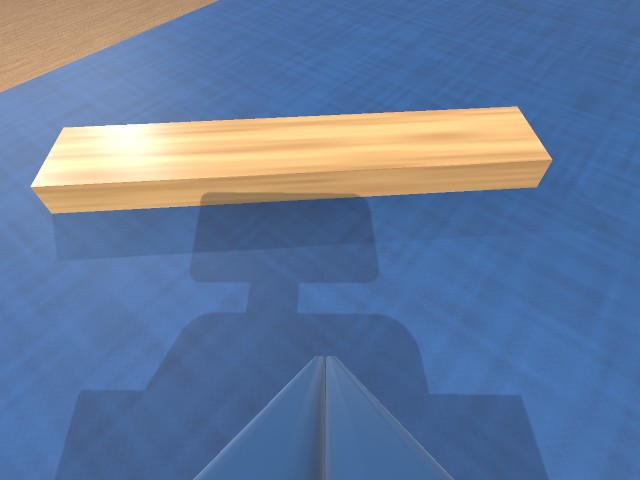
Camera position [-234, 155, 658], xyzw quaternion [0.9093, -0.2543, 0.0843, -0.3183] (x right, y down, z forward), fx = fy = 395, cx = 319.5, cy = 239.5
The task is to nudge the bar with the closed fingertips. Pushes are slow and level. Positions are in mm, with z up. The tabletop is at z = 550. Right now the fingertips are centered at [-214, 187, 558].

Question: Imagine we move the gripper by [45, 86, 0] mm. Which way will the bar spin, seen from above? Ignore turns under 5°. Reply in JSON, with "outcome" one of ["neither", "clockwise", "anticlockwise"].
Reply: {"outcome": "anticlockwise"}
